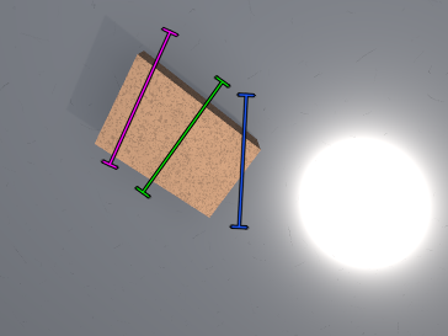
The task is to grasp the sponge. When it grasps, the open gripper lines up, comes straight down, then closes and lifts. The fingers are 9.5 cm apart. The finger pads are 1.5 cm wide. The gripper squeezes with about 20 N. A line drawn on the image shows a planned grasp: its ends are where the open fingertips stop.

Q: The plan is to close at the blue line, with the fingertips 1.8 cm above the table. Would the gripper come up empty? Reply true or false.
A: true
